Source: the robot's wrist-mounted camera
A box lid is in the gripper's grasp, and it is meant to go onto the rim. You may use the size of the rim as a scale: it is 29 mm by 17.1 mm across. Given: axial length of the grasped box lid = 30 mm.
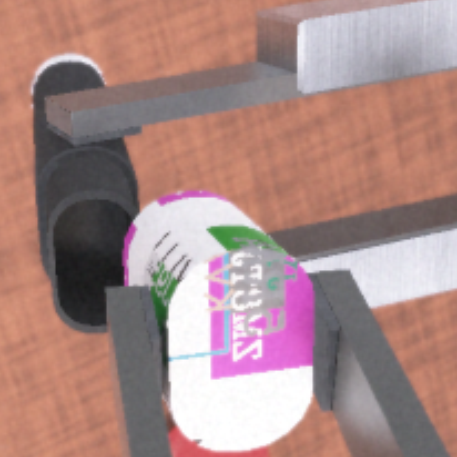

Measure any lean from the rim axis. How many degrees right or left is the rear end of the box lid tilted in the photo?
8° right.
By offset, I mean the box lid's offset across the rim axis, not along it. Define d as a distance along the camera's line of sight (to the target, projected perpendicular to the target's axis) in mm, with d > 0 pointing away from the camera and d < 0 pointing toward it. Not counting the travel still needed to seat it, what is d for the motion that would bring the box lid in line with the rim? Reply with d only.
-6.7
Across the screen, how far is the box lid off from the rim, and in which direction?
15.1 mm to the right
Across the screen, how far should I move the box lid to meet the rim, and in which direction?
15.1 mm to the left
